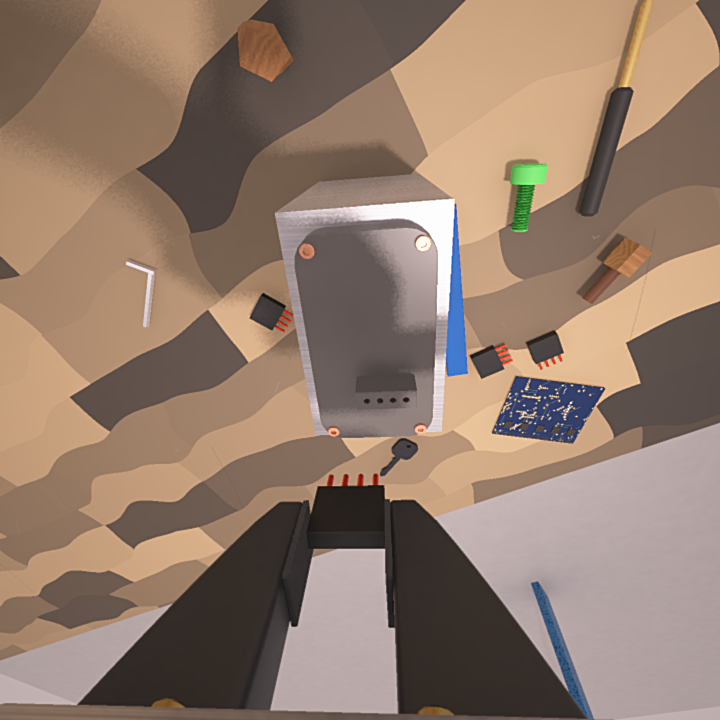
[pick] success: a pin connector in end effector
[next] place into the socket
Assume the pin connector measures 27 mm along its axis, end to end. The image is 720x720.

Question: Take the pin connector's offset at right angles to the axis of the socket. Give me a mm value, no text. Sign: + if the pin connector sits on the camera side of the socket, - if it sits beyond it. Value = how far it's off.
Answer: -11.4

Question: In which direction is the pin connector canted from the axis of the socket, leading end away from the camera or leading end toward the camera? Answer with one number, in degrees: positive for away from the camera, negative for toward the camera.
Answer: +11

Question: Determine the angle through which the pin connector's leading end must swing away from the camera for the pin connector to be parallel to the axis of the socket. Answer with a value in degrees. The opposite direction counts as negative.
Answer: -11

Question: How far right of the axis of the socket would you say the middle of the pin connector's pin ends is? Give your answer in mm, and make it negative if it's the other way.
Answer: -11.5

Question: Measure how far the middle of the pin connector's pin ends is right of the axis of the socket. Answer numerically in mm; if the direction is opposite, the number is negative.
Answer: -11.5

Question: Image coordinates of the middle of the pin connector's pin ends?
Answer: (353, 476)

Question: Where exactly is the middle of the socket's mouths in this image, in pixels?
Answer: (386, 401)

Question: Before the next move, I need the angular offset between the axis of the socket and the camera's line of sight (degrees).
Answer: 38°

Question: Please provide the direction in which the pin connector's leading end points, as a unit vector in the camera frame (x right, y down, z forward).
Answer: [0.05, -0.34, 0.94]

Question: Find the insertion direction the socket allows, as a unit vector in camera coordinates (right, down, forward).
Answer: [0.04, -0.52, 0.86]

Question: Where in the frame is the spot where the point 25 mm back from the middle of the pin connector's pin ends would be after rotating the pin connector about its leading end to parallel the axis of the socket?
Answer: (348, 546)

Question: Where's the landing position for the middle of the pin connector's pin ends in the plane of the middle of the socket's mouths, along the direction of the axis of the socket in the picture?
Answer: (357, 422)
